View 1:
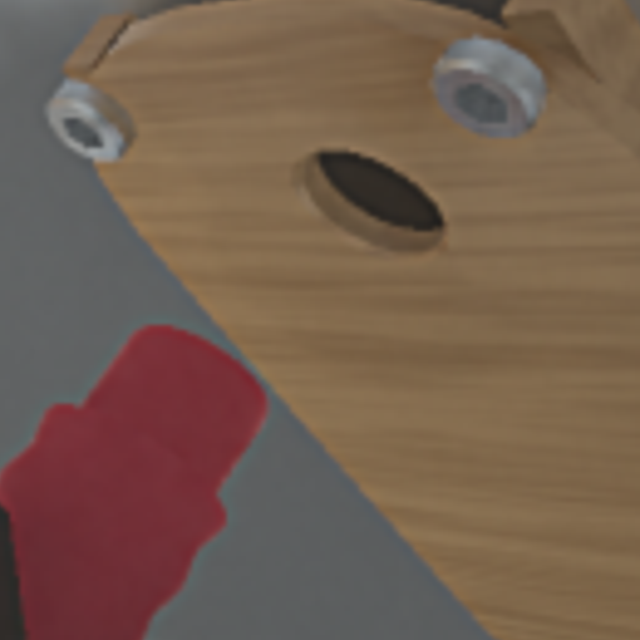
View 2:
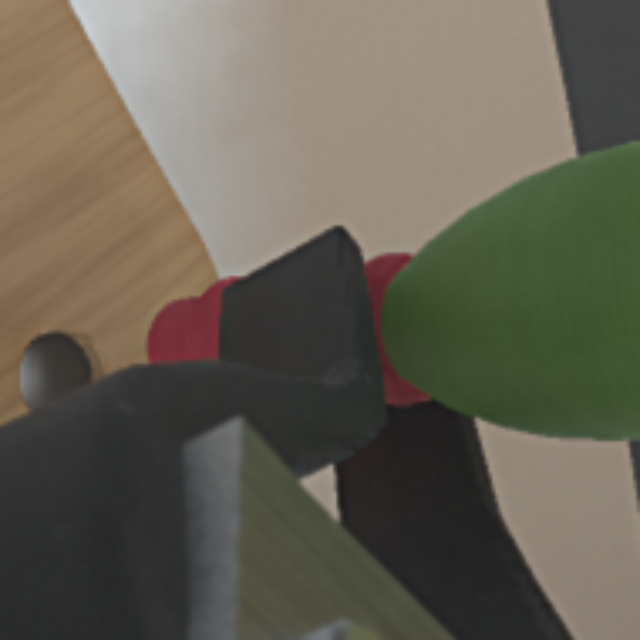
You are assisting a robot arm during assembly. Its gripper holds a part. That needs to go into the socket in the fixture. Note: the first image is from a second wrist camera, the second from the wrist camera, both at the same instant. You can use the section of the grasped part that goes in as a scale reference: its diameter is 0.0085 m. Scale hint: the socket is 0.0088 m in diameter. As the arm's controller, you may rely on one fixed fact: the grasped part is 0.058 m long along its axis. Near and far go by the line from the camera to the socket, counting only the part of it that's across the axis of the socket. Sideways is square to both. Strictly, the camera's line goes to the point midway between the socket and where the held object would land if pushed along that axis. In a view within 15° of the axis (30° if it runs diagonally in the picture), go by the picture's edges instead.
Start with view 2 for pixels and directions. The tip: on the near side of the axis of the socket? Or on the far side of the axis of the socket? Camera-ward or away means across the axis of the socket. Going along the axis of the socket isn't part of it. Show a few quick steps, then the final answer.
View 2: tip at [186, 347], socket at [65, 378]
View 1: tip at [201, 372], socket at [369, 207]
Let g be the gap along the axis, d the offset away from view 2's camera, and s the offset downward in view 2
s ≈ -2.3 mm
In view 2 it looks 9.8 mm out along the axis: 0.56 g + 0.83 d + 0.02 s = 9.8
In view 1 it looks 12.0 mm out along the axis: 0.87 g + 0.15 d - 0.47 s = 12.0
Solving: g = 11.9 mm, d = 3.8 mm
So: far side
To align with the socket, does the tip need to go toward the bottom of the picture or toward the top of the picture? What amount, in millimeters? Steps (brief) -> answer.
Tip at [186, 347], socket at [65, 378]
Gap along the axis ≈ 11.9 mm
Pushed straight in, it lands at [100, 352]
Its miss has a component of 25.3 px toward the top of the picture
Scale that way ≈ 10.88 px/mm
Offset = 25.3 / 10.88 = 2.3 mm
So: 2.3 mm down
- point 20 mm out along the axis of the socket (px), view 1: [178, 505]
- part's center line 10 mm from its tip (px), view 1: [97, 520]
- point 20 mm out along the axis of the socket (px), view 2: [218, 374]
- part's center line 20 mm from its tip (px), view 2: [370, 332]
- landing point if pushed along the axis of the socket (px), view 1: [309, 207]
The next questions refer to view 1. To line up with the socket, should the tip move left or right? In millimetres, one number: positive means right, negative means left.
+2.9
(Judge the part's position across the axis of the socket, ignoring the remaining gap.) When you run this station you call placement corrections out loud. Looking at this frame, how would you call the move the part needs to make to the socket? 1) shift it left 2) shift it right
2
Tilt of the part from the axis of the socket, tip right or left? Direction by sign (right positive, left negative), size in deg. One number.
0
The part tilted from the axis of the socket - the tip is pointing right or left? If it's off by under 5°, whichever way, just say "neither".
neither
